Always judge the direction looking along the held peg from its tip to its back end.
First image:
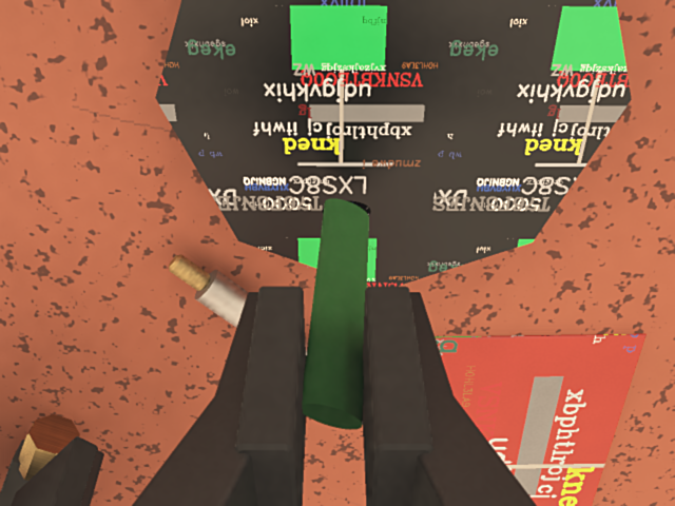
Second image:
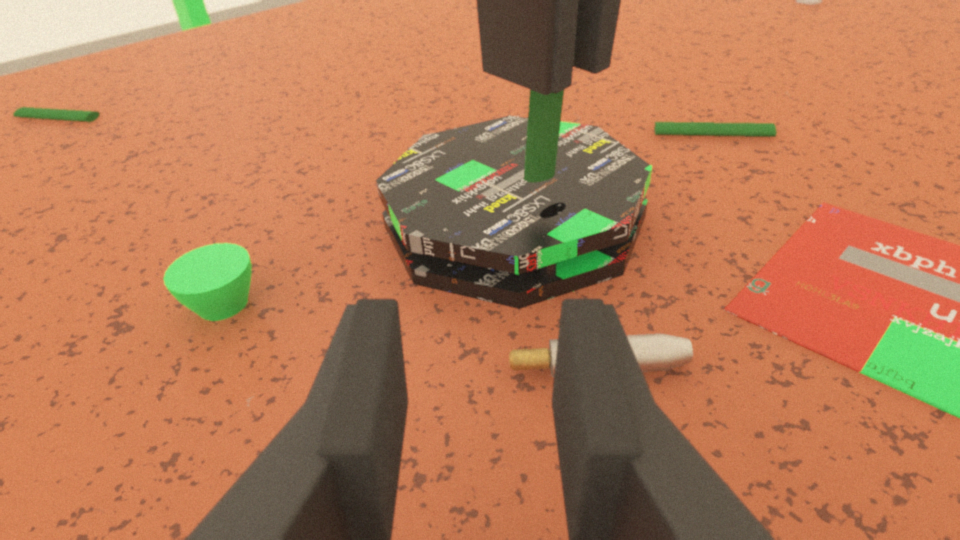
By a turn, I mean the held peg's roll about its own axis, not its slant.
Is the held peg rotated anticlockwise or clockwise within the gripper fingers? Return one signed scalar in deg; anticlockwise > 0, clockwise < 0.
27
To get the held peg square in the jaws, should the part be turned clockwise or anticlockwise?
clockwise
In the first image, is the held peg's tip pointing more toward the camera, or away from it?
away
